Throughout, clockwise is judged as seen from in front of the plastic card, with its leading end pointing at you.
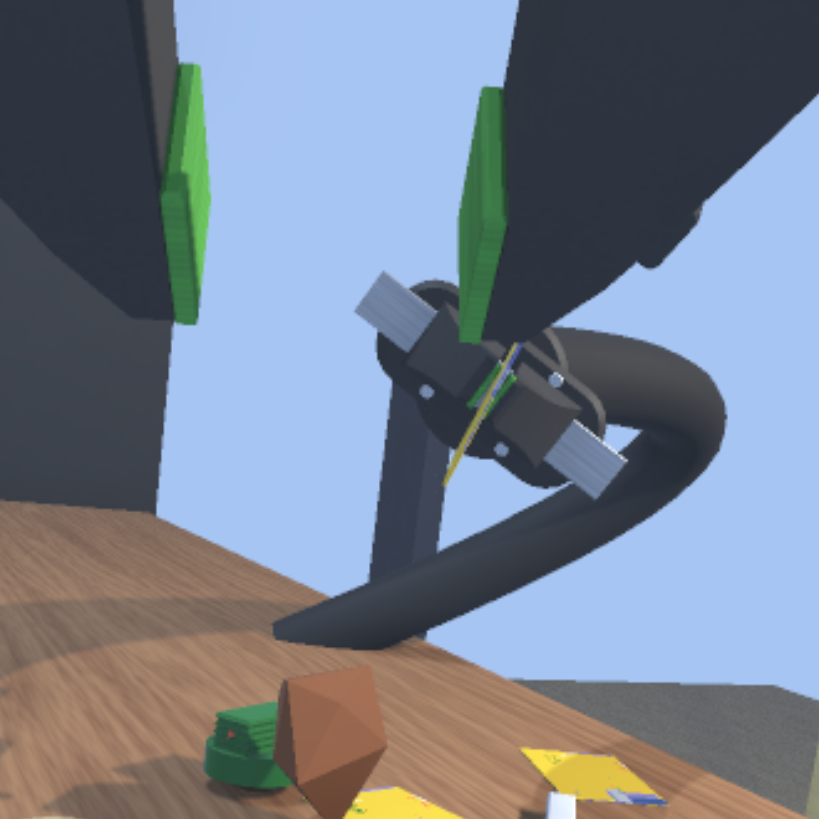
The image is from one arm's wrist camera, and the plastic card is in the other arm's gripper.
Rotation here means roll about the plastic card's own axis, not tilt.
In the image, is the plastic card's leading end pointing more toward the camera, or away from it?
toward

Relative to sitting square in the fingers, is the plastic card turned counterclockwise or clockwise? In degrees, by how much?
9° counterclockwise
